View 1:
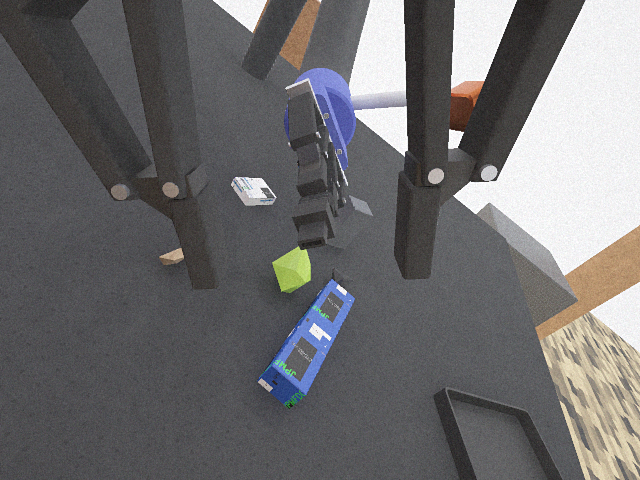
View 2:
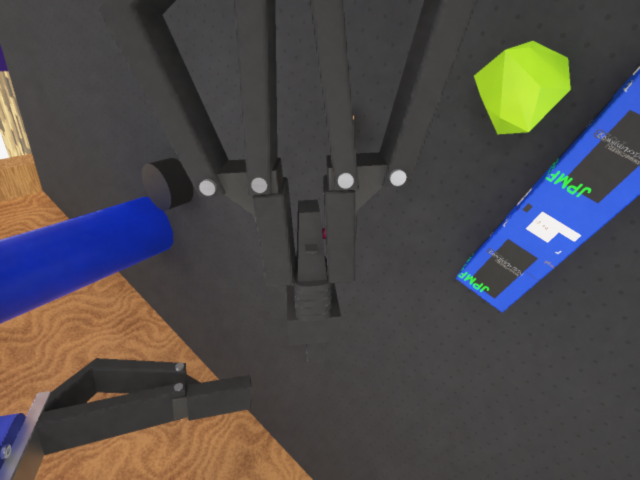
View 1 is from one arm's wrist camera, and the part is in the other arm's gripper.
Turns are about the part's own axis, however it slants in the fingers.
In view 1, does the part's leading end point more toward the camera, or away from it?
Toward

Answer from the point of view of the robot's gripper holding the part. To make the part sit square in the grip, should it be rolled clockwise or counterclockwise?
Clockwise
